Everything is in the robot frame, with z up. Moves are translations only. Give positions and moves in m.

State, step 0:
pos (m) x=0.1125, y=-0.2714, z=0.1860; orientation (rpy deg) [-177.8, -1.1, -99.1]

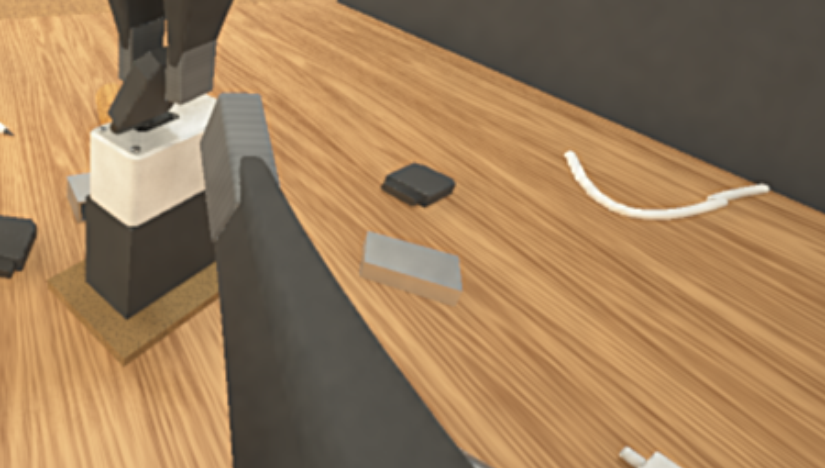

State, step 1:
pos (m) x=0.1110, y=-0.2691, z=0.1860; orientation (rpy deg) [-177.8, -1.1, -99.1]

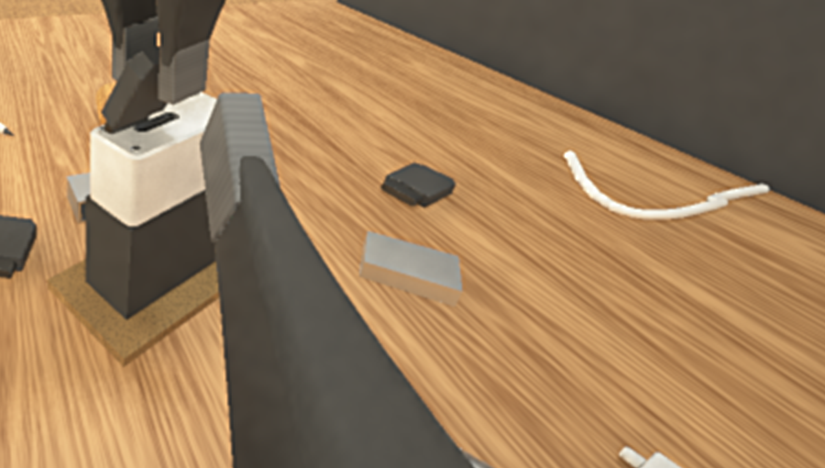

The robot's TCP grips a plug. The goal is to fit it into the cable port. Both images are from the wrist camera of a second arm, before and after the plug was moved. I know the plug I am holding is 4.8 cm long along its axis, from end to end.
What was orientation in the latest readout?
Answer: [-177.8, -1.1, -99.1]

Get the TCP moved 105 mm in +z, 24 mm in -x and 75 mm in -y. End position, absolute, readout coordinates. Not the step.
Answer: x=0.0870, y=-0.3441, z=0.2910
